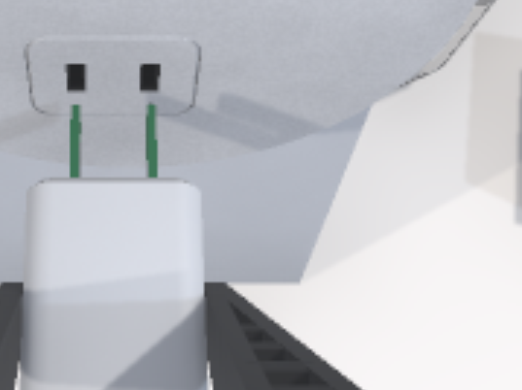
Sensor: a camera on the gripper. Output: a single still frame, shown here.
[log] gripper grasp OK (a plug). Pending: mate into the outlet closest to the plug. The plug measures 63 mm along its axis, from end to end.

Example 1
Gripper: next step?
It's lined up and straight, so push it straight in.
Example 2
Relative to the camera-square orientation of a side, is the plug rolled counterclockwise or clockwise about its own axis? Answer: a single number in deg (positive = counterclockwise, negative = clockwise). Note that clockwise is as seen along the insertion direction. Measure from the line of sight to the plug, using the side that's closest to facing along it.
0
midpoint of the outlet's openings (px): (113, 78)
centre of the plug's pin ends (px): (113, 113)
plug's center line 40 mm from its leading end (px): (113, 333)
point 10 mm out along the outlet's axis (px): (113, 128)
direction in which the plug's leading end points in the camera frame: [0.00, -0.92, 0.39]
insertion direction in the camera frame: [0.00, -0.92, 0.39]
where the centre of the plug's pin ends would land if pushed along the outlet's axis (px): (113, 76)
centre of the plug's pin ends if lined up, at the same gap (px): (113, 114)
